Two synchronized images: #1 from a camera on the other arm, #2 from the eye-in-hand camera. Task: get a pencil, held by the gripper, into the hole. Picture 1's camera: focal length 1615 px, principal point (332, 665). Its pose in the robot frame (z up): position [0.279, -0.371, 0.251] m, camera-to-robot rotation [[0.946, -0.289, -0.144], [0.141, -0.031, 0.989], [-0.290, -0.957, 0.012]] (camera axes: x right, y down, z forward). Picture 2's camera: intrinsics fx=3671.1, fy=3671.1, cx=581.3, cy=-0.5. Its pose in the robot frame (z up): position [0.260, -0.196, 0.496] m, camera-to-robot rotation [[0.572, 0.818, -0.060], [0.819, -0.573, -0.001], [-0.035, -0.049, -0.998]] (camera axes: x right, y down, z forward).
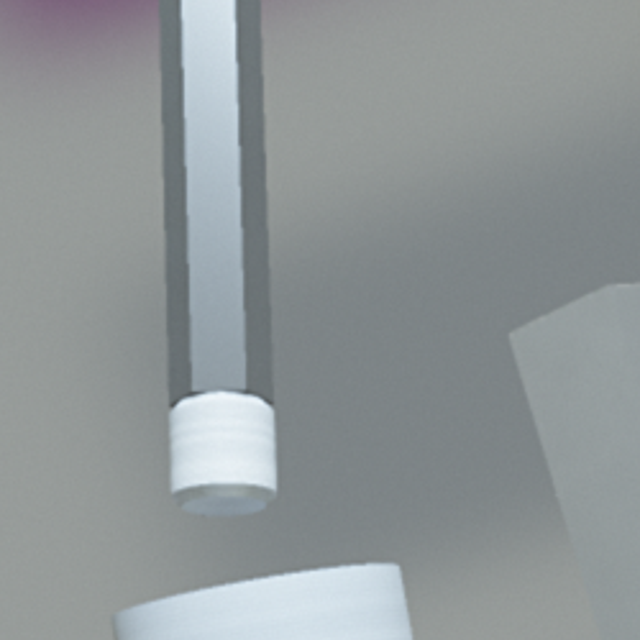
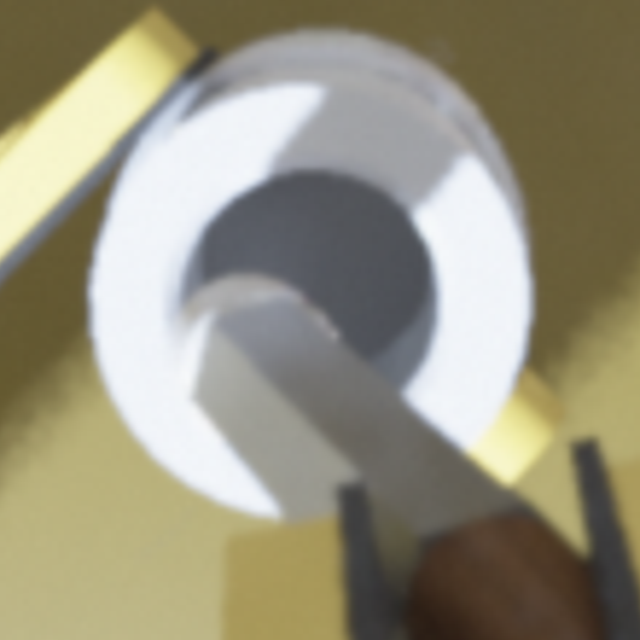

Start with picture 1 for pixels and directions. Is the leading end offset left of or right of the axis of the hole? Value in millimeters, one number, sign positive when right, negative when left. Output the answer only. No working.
-1.4
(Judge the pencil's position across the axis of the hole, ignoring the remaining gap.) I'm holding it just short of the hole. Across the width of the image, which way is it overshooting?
To the left.
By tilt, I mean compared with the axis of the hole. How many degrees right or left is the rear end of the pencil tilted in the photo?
8.3° right.
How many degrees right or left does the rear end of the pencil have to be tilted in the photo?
8.3° left.
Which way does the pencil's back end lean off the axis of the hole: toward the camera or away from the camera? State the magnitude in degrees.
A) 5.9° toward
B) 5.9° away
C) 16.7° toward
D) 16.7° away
B
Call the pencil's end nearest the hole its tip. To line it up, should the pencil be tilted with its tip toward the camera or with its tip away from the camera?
Tilt it 5.9° with its tip away from the camera.
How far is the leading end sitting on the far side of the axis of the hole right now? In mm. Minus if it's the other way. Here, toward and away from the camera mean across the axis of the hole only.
-4.4
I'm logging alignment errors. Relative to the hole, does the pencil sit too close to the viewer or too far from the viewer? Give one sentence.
It sits too close to the viewer.
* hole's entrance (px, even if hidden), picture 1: (255, 593)
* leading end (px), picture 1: (224, 506)
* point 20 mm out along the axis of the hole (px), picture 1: (218, 385)
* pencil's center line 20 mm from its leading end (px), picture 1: (218, 296)
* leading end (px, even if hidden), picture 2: (242, 351)
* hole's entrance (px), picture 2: (311, 302)
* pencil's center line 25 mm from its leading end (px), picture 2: (306, 416)
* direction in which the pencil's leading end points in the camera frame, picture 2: [-0.23, -0.05, 0.97]
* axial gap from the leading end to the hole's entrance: 8.0 mm
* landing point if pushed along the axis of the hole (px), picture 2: (246, 336)
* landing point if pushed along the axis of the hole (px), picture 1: (239, 592)
